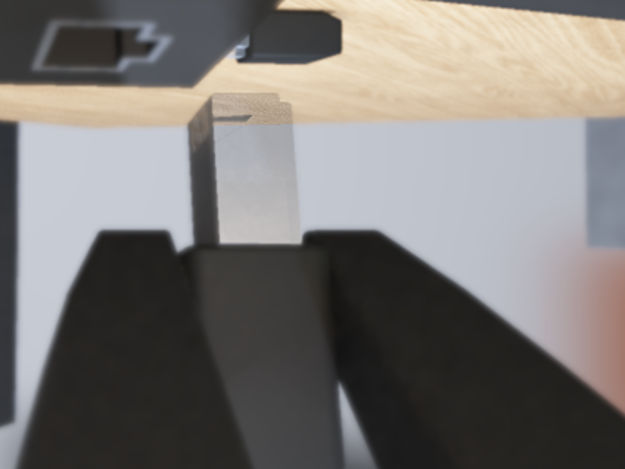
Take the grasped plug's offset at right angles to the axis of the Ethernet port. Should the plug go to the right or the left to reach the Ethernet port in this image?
The left

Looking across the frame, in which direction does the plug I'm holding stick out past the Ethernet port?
To the right.

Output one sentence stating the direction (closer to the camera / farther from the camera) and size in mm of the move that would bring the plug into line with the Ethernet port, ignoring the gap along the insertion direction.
Move it 19 mm closer to the camera.
